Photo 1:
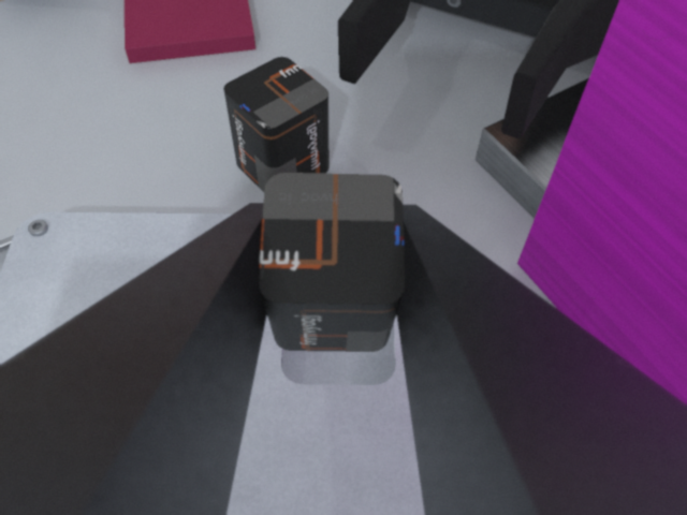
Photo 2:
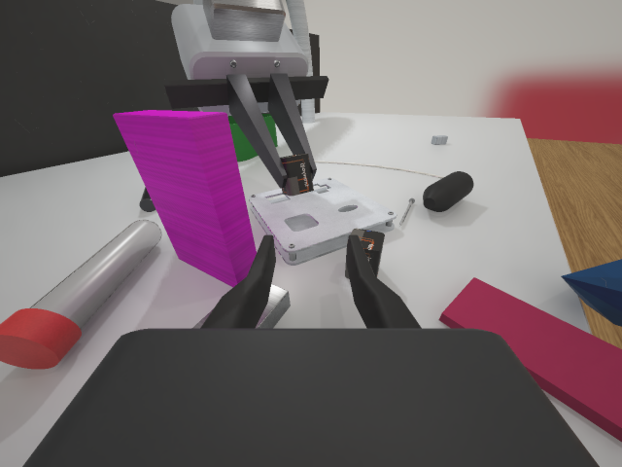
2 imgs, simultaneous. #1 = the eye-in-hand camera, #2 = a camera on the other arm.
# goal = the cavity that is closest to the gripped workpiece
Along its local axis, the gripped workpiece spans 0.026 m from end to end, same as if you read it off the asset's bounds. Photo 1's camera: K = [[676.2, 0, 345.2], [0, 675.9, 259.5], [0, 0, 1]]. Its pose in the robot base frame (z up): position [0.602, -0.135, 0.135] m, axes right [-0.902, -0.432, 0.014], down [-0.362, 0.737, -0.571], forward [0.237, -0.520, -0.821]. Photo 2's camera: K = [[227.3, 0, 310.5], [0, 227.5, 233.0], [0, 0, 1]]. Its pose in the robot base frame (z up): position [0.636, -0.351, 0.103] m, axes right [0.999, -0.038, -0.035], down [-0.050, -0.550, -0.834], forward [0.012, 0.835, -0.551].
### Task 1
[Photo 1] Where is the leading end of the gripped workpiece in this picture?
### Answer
[332, 296]
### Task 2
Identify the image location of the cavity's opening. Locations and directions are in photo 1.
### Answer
[338, 333]
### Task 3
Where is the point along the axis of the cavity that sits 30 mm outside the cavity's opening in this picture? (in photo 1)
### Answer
[339, 247]
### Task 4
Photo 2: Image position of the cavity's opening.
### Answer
[301, 222]
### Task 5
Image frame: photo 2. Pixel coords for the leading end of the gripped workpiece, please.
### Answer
[297, 191]
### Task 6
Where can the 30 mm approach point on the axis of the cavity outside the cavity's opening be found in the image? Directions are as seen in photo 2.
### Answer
[298, 185]
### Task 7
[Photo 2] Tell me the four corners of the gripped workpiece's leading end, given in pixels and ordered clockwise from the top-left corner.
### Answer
[281, 193], [304, 187], [315, 190], [290, 196]
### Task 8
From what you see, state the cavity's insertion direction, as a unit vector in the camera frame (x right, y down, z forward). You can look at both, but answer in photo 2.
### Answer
[0.04, 0.83, 0.55]
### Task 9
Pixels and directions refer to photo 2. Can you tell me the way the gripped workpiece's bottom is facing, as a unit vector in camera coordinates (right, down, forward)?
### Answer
[0.15, 0.92, 0.37]
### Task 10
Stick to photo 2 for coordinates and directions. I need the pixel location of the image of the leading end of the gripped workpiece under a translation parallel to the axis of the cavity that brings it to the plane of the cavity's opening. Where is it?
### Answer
[299, 218]
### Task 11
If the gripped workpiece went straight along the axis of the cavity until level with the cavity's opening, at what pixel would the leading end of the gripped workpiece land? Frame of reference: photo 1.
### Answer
[332, 357]
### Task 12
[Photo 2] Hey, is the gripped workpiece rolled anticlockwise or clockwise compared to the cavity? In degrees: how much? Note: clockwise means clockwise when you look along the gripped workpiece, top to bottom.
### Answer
0°
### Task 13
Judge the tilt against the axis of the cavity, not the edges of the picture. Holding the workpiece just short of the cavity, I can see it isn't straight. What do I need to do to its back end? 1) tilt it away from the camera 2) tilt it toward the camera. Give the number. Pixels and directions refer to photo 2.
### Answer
2
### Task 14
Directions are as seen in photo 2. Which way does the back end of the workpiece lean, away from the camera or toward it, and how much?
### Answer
Away from the camera, 12 degrees.
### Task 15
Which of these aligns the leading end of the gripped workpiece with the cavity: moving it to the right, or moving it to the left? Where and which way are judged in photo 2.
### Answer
right
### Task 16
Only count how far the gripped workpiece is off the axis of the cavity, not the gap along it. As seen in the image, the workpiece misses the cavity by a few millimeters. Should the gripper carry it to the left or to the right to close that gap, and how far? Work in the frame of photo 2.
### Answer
To the right, 1 mm
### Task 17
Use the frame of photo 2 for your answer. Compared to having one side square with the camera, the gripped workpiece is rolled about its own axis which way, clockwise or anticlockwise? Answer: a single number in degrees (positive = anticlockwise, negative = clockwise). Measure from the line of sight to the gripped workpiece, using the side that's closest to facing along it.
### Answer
21
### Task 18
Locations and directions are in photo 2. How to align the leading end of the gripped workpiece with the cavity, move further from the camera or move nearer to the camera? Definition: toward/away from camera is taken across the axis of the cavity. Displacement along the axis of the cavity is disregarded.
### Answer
nearer
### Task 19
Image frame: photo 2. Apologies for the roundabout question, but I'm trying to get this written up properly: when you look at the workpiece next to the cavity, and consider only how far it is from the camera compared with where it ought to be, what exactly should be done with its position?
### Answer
Move it closer to the camera
